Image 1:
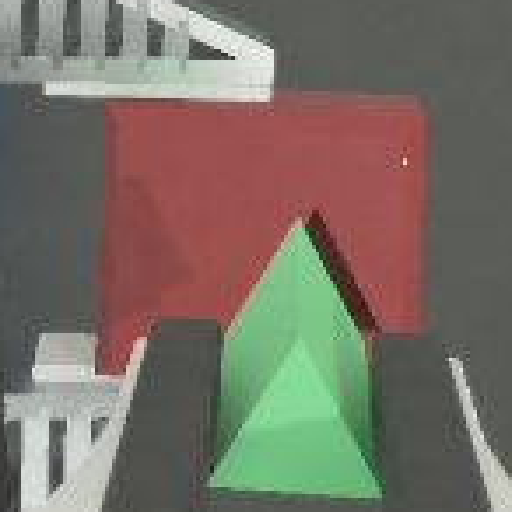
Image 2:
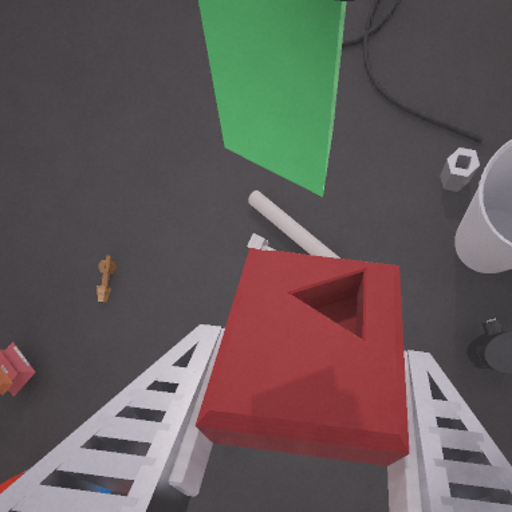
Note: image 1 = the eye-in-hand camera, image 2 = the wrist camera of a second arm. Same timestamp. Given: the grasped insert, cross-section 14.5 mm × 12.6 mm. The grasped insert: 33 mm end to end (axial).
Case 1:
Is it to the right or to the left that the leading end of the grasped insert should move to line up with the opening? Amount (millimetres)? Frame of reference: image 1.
Right, 2.1 mm
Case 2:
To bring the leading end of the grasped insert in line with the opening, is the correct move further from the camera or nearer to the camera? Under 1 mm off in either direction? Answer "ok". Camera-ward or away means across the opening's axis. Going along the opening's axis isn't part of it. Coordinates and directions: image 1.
Further
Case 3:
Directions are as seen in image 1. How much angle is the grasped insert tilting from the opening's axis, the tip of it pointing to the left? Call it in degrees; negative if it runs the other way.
0
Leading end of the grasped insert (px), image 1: (295, 297)
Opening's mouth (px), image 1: (313, 288)
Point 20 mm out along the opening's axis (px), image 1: (316, 349)
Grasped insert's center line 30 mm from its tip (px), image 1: (296, 423)
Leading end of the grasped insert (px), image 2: (293, 155)
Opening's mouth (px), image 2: (339, 298)
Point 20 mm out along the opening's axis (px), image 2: (356, 220)
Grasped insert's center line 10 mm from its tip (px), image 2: (294, 49)
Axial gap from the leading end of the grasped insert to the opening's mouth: 30.5 mm
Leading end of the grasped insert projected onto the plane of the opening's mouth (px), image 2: (292, 303)
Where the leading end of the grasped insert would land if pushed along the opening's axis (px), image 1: (294, 214)
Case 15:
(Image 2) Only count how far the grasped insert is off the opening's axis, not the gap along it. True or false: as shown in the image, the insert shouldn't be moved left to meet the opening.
True
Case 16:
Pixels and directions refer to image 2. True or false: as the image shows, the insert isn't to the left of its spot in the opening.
False
